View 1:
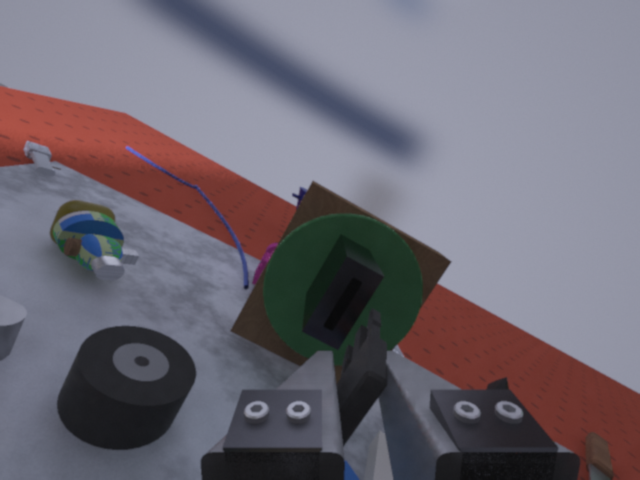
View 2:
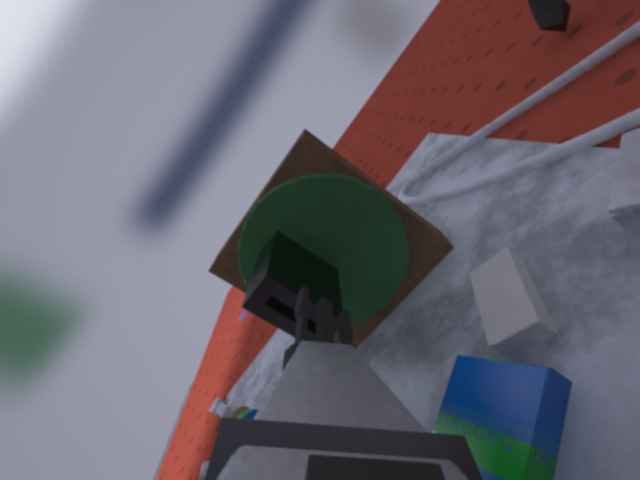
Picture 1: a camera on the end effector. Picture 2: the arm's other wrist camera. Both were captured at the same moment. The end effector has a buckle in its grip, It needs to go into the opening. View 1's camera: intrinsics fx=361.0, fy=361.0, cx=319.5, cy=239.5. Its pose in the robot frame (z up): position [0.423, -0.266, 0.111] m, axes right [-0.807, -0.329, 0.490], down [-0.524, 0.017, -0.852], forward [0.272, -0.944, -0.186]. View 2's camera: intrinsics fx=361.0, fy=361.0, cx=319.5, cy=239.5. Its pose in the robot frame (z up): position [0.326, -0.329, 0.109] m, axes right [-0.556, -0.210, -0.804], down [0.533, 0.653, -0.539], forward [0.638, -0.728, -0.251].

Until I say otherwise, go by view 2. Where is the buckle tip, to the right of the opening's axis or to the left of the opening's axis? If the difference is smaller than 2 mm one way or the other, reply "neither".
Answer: Right
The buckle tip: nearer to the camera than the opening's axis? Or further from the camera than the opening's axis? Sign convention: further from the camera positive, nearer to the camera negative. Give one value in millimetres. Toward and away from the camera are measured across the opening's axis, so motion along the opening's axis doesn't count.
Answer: -7.8
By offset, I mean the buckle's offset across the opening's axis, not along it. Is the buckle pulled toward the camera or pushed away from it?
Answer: pulled
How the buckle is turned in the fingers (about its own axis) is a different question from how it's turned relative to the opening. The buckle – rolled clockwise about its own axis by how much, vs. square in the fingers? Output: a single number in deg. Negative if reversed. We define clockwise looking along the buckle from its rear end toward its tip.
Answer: 29
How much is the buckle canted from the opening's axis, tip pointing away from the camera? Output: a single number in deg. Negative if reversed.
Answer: -10
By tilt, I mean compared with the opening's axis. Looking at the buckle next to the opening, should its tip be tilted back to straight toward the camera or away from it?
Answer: Its tip should be tilted back away from the camera.
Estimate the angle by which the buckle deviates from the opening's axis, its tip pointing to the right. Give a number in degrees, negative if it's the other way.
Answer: 1
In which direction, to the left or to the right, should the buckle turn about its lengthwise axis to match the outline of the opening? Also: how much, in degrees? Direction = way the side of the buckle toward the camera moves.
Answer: Right, 1 degree
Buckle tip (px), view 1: [362, 331]
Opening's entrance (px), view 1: [342, 304]
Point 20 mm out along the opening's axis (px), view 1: [345, 325]
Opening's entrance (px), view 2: [293, 315]
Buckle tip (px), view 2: [324, 301]
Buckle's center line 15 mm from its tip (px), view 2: [324, 330]
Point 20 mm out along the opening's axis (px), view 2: [290, 348]
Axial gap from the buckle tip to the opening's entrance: 1.3 mm
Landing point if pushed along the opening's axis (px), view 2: [324, 300]
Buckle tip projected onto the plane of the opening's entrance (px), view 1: [362, 329]
